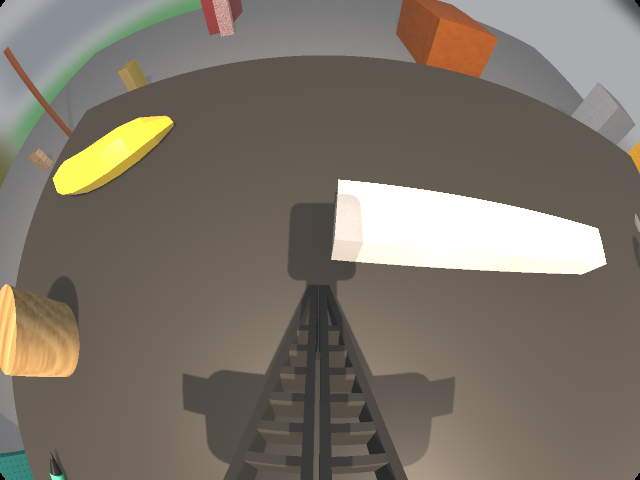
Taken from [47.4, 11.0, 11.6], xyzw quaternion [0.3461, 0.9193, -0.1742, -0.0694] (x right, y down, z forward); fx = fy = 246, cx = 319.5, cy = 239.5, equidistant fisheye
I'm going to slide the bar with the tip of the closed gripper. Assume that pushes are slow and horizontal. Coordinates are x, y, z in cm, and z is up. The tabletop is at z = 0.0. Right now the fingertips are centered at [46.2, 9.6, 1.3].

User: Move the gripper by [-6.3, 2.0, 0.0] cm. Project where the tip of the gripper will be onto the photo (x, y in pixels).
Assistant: [440, 231]

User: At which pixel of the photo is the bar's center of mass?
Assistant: [511, 240]

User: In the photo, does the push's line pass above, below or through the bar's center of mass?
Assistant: Above it

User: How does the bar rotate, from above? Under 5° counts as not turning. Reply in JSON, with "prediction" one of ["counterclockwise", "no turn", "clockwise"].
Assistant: {"prediction": "clockwise"}
